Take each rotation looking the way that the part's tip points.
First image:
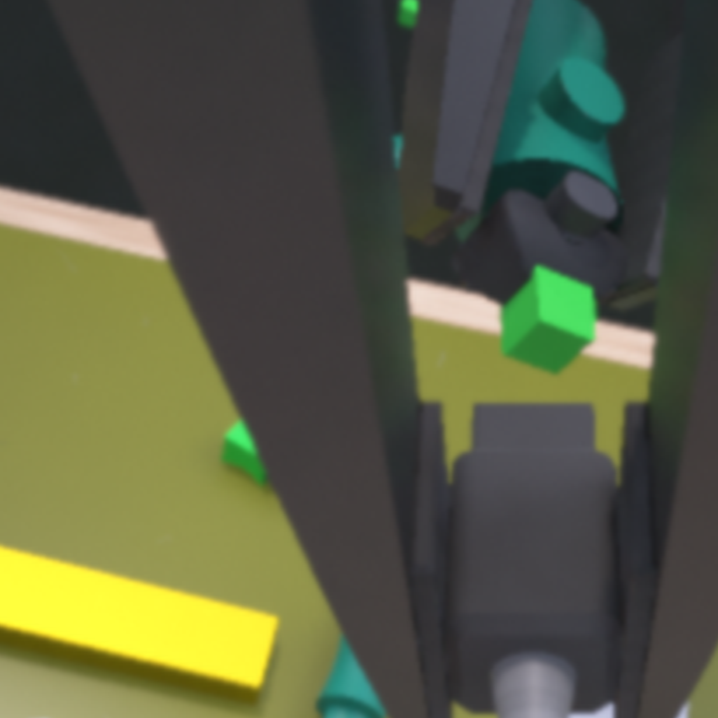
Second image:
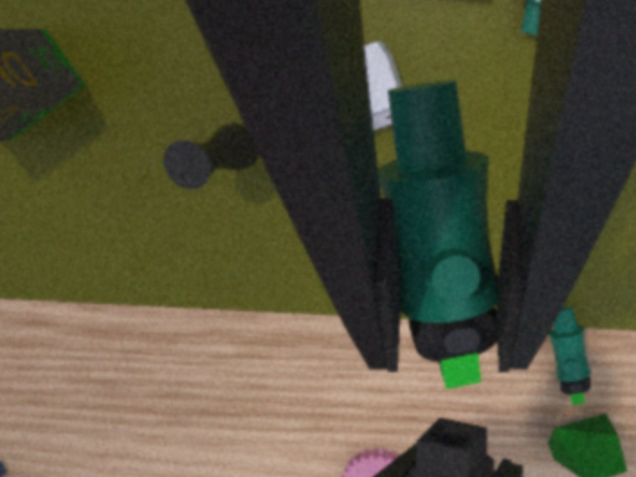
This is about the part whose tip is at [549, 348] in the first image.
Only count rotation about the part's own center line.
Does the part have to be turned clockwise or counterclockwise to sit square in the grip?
Clockwise
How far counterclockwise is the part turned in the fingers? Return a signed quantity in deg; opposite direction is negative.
10
